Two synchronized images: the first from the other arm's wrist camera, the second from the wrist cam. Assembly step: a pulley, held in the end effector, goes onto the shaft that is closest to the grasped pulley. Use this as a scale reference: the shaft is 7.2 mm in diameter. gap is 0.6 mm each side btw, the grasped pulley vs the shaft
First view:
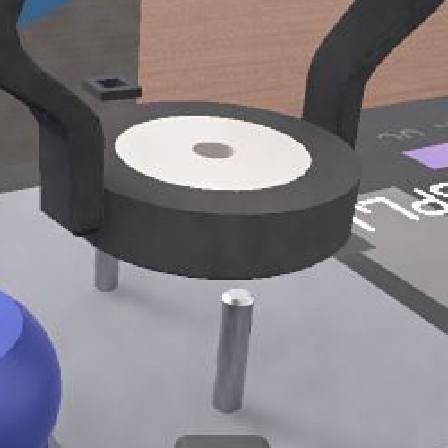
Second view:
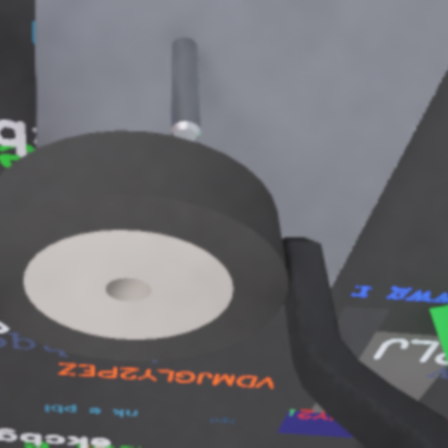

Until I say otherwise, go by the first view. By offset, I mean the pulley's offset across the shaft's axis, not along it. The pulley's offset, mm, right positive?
-8 mm
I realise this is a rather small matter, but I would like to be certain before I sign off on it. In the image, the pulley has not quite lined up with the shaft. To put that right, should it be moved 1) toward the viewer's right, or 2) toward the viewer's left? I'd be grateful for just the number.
1
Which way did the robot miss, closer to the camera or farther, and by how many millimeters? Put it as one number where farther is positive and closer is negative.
-7 mm
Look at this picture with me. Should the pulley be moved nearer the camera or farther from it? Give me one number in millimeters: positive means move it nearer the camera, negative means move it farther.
-7 mm
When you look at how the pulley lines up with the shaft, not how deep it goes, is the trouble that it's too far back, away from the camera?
No
